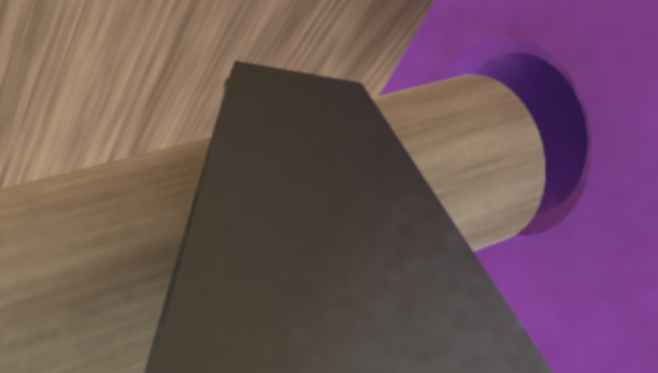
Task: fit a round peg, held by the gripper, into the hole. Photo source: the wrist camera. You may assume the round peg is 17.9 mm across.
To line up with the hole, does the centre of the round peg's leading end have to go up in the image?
yes
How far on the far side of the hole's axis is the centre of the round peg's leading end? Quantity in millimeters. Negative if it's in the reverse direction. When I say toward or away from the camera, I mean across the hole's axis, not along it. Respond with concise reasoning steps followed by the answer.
Tip at (482, 158), hole at (506, 139)
Gap along the axis ≈ 6.8 mm
Pushed straight in, it lands at (526, 144)
Its miss has a component of 18.1 px towards the camera
Scale that way ≈ 6.89 px/mm
Offset = 18.1 / 6.89 = 2.6 mm
Final answer: -2.6
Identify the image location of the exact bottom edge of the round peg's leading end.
(502, 231)
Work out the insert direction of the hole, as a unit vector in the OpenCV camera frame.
[0.84, -0.29, 0.45]
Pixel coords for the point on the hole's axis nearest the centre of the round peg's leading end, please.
(462, 152)
